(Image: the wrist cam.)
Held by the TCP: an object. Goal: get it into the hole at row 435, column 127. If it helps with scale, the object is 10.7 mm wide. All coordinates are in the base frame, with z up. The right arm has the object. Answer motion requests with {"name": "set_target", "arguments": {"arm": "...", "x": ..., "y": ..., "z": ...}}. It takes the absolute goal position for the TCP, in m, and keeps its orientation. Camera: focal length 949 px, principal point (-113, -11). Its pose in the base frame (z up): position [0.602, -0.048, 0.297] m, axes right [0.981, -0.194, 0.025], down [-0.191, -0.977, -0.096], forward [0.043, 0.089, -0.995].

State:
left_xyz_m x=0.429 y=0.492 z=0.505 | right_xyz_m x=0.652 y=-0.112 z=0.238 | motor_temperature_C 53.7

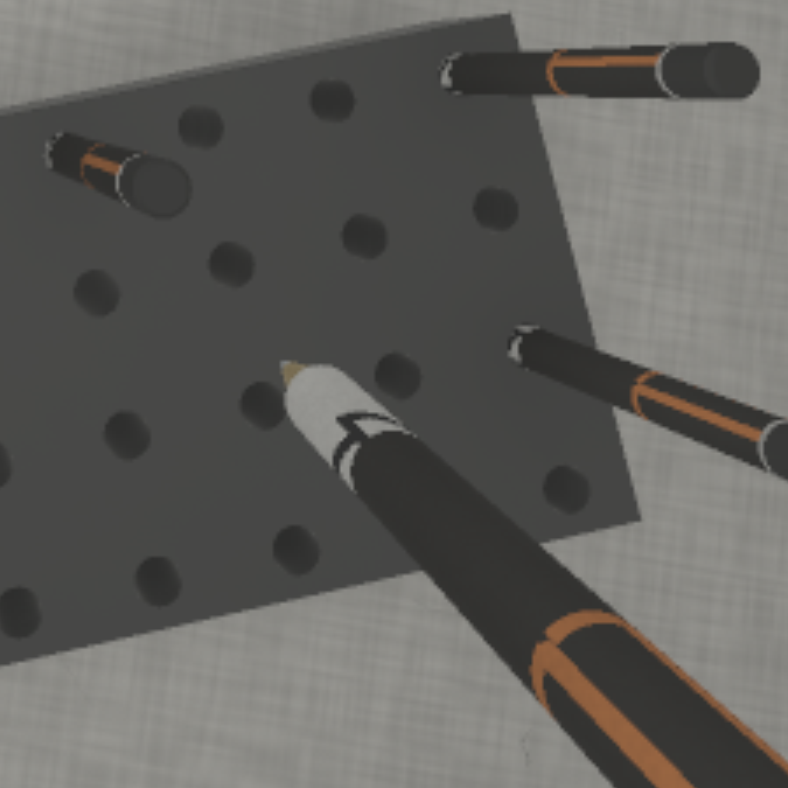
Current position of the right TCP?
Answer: x=0.652 y=-0.112 z=0.238
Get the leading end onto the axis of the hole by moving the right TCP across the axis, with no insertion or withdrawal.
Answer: {"name": "set_target", "arguments": {"arm": "right", "x": 0.641, "y": -0.154, "z": 0.238}}
